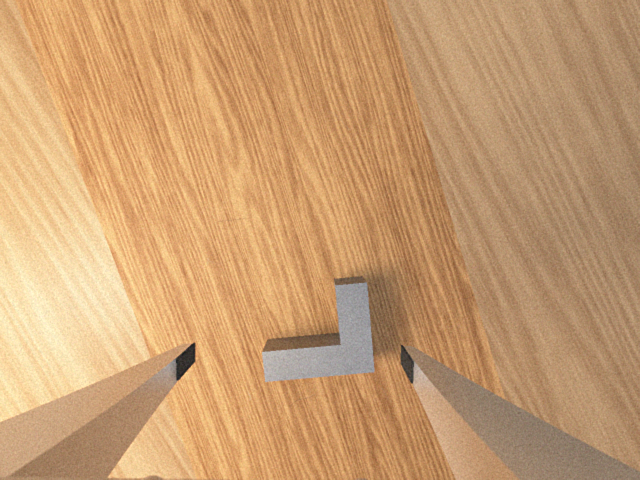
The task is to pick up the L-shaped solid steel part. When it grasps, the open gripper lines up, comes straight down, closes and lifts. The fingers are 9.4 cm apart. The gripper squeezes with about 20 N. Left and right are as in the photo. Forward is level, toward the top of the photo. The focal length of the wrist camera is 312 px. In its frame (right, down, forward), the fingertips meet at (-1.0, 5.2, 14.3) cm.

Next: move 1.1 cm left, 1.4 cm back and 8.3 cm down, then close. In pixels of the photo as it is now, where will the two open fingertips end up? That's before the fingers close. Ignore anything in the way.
(227, 321) and (356, 322)

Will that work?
No.

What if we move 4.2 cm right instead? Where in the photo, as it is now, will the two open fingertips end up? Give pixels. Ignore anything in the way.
(287, 352) and (492, 354)

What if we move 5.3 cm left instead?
(80, 351) and (285, 354)
